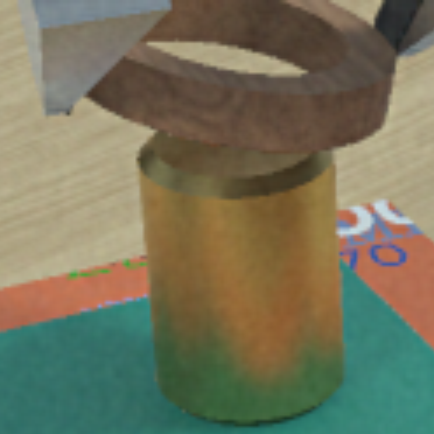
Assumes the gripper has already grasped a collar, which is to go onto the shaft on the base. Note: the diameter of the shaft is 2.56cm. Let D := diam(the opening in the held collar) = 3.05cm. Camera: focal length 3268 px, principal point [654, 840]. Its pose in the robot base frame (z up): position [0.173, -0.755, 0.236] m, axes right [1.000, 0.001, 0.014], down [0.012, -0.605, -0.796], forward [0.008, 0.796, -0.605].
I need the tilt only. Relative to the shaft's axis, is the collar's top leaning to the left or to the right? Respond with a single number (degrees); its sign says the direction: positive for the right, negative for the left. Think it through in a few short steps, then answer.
Lower end at [223, 86]
10 mm back along its center line: [235, 12]
If it were straight, that would be at [218, 13]
The difference has a component of 16.4 px to the right
At about 7.89 px/mm, that's 16.4 / 7.89 = 2.1 mm
Its top leans asin(2.1 / 10) = 12° that way, so its lower end points to the left
Answer: 12
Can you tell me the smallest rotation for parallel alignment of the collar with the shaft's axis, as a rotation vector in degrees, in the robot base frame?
[5, -11, 0]
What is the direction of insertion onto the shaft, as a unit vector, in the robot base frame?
[0.00, 0.00, -1.00]
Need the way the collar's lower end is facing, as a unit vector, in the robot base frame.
[-0.20, -0.09, -0.98]
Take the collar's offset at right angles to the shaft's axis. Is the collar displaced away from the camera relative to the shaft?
Yes
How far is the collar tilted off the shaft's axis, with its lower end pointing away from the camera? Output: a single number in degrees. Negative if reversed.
-4
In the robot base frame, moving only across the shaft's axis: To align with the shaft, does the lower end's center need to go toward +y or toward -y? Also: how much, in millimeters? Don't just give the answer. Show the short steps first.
Move to the right ≈ 1.0 mm, along [0.99, 0.13, 0.00]
Move further from the camera ≈ -2.6 mm, along [-0.13, 0.99, 0.00]
y: 1.0 × 0.13 + -2.6 × 0.99 = -2.4 mm
Answer: 2.4 mm -y
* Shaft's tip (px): [235, 140]
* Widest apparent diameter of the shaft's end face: 167 px
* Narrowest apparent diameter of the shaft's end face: 72 px
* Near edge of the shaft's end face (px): [237, 177]
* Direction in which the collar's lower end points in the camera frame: [-0.21, 0.83, 0.52]
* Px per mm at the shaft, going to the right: 7.7
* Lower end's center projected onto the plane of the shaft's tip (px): [227, 132]
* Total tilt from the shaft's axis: 12 degrees
